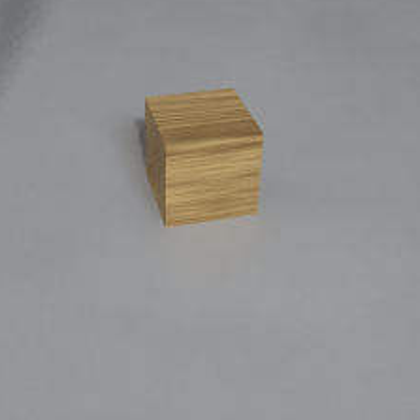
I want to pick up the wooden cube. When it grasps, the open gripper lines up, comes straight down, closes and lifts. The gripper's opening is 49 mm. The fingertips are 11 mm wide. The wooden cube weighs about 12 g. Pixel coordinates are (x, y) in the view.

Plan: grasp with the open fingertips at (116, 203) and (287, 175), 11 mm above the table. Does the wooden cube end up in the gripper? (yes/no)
yes
